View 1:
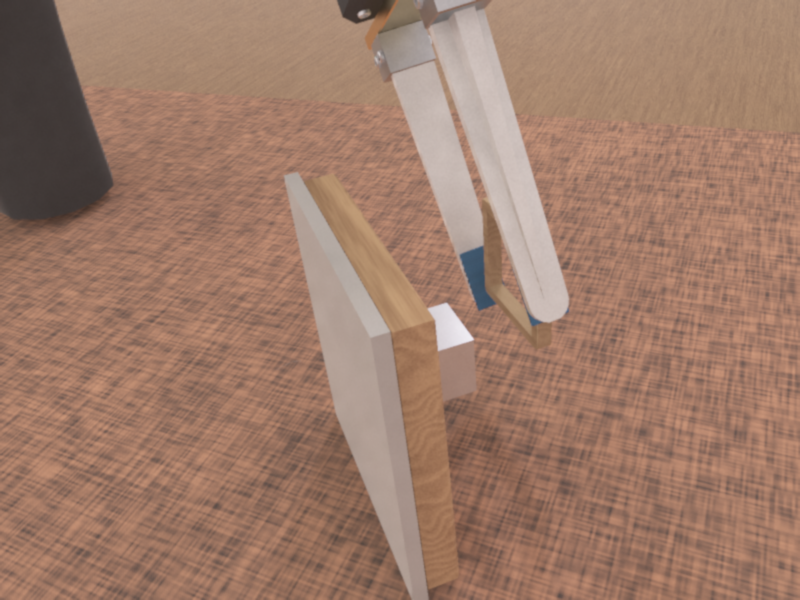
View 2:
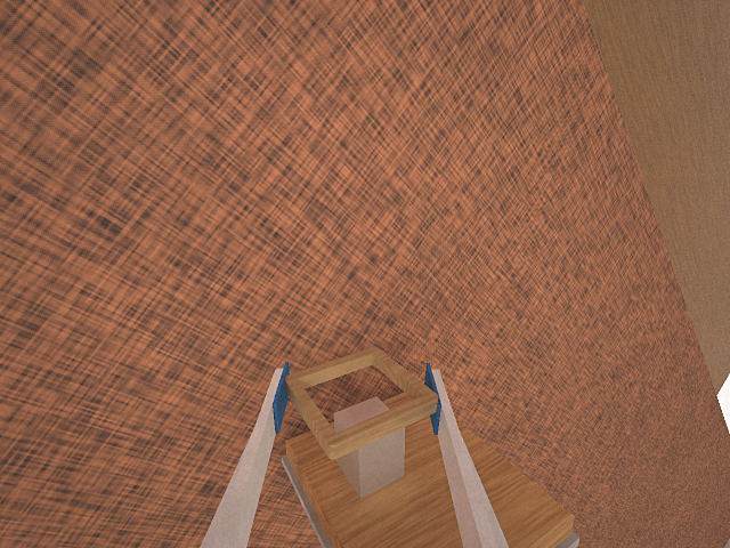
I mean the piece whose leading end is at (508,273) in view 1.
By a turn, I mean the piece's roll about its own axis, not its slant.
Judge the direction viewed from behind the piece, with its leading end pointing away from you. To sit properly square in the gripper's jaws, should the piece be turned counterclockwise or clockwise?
Clockwise
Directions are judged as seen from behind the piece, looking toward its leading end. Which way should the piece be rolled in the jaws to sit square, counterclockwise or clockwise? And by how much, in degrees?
Clockwise, 30°
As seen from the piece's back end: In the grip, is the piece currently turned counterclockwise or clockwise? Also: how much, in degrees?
Counterclockwise, 30°
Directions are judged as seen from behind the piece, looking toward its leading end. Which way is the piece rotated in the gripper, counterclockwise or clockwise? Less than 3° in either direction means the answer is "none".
Counterclockwise
